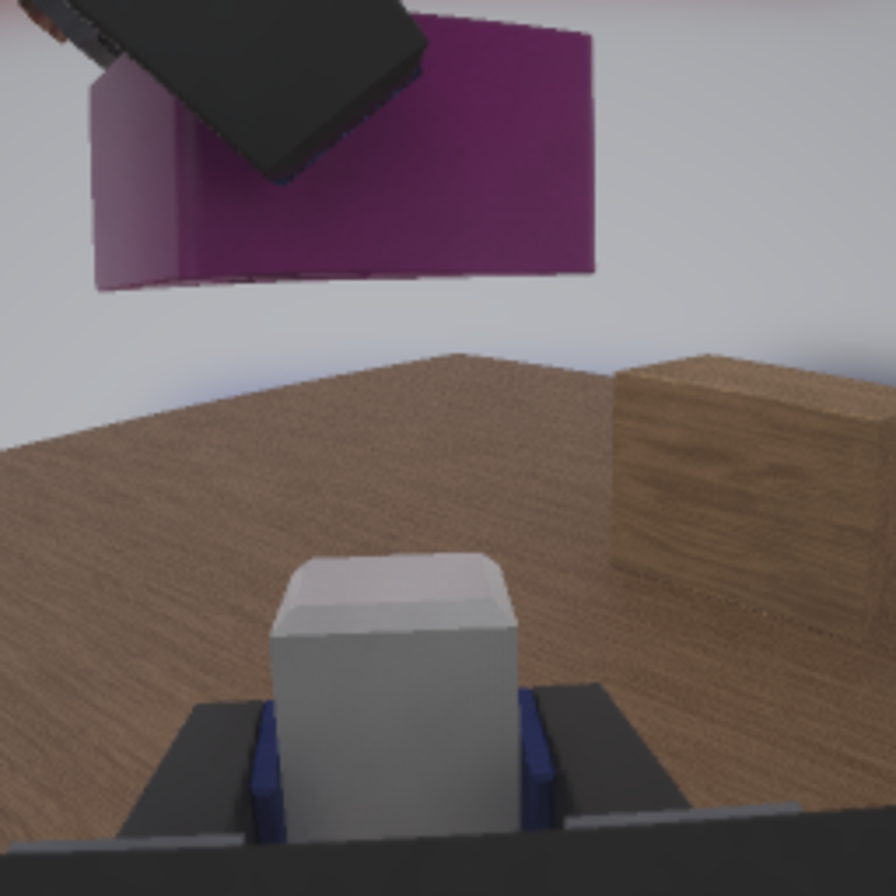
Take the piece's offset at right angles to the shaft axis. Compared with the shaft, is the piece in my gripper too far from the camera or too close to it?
It's too far from the camera.
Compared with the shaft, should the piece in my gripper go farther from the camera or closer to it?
It should go closer to the camera.
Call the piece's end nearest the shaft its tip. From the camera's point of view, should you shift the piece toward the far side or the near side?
The near side
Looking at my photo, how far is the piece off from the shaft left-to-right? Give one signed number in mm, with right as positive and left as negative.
-4.8 mm
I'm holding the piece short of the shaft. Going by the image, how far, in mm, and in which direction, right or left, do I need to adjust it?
4.8 mm, right
